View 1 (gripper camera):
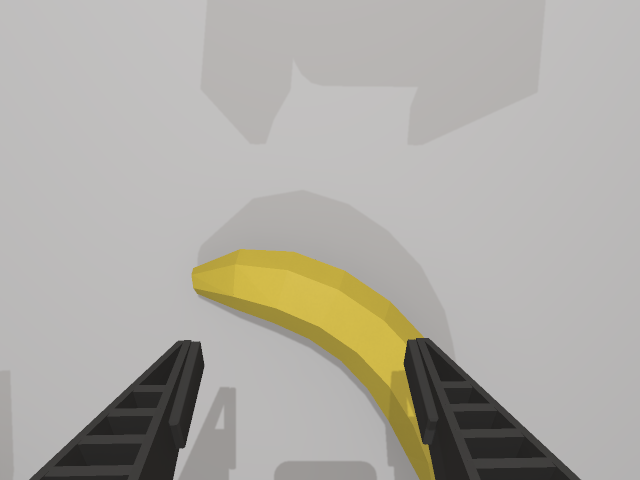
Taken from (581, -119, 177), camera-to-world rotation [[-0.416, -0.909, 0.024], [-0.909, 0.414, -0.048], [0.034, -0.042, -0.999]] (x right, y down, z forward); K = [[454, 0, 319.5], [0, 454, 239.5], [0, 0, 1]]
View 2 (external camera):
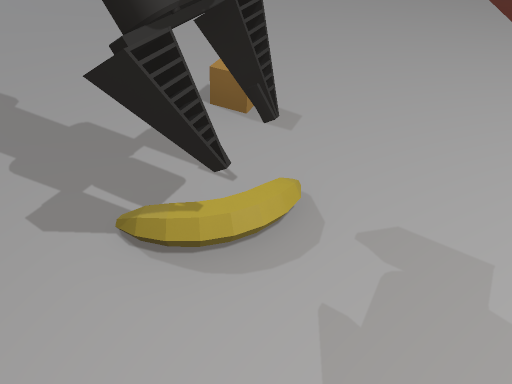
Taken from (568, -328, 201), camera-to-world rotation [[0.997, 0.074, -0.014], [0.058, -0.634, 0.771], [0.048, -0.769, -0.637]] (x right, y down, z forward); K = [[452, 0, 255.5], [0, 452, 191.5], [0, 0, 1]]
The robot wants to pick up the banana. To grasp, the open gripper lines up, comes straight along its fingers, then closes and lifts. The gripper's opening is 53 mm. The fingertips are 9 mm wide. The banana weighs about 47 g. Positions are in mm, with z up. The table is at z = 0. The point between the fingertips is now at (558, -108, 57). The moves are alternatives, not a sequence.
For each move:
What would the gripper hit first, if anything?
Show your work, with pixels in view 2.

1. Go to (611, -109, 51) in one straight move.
Path of the gripper's tip: (249, 141) to (338, 156)
Height above the table: 57 mm to 51 mm
Nothing is in the way.
Answer: Nothing

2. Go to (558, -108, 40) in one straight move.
Path of the gripper's tip: (249, 141) to (248, 165)
Height above the table: 57 mm to 40 mm
Nothing is in the way.
Answer: Nothing

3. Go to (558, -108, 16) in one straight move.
Path of the gripper's tip: (249, 141) to (246, 195)
Height above the table: 57 mm to 16 mm
After 31 mm, a finger hits the banana at (217, 210).
Answer: The banana

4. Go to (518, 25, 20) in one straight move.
Path of the gripper's tip: (249, 141) to (211, 89)
Height above the table: 57 mm to 20 mm
After 107 mm, a finger hits the block at (228, 71).
Answer: The block

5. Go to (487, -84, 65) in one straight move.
Path of the gripper's tip: (249, 141) to (136, 101)
Height above the table: 57 mm to 65 mm
Nothing is in the way.
Answer: Nothing
